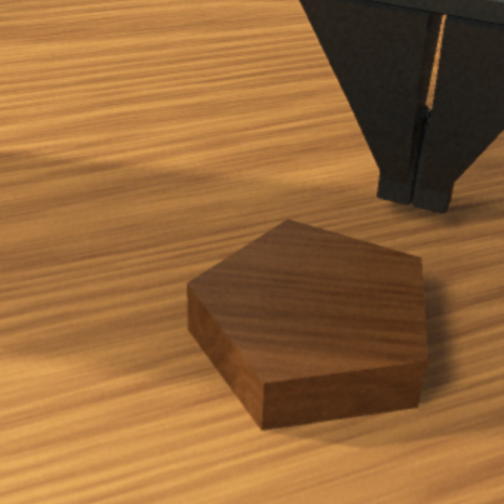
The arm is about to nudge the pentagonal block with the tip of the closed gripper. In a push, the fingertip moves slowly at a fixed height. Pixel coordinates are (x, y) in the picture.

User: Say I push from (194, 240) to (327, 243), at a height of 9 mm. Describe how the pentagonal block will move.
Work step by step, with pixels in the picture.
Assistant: In the picture, it goes mostly right.
The center of mass is at (315, 319). Projected to the push's height, it's at (316, 313).
The push's line passes above the center of mass.
Pushing right, above the center of mass, turns it clockwise.
Answer: It slides, and turns clockwise by about 35° (seen from above).
